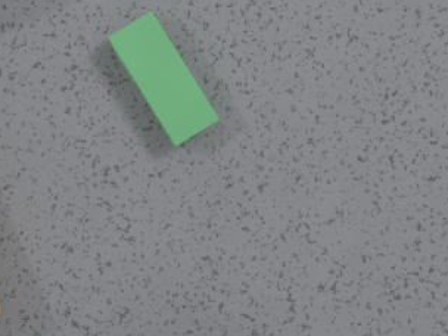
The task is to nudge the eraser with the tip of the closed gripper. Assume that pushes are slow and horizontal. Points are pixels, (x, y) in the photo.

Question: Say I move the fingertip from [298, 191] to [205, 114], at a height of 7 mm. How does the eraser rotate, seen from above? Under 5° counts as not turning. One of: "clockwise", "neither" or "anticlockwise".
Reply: neither
